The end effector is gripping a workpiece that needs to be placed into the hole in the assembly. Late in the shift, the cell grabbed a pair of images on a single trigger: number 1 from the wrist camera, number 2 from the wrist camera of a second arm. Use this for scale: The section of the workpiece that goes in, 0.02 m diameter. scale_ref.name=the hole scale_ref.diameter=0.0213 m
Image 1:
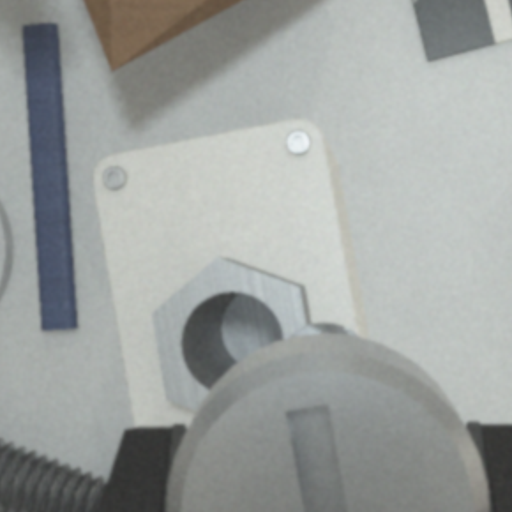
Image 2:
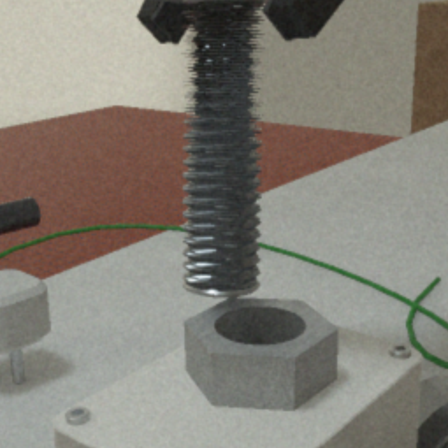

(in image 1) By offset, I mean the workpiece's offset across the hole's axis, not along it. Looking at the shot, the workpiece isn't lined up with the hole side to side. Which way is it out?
Right

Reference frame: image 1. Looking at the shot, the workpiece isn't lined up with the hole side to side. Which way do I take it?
Left

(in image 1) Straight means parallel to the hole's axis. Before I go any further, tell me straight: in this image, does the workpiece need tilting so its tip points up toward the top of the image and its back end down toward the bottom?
No

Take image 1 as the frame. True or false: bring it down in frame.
False

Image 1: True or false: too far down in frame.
True

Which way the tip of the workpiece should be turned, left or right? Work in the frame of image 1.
It should be turned to the right.

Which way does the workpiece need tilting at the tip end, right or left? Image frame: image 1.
Right

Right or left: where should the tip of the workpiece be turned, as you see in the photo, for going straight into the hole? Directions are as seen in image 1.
right
